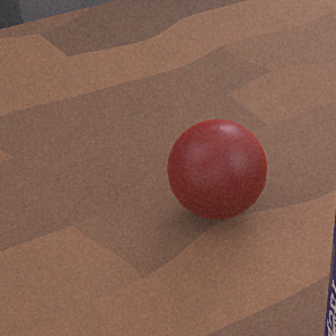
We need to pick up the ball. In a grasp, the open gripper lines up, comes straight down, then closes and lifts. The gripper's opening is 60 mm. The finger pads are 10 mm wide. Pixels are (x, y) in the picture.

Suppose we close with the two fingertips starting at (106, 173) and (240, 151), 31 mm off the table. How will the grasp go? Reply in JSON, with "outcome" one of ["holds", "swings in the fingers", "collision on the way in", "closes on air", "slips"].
{"outcome": "collision on the way in"}
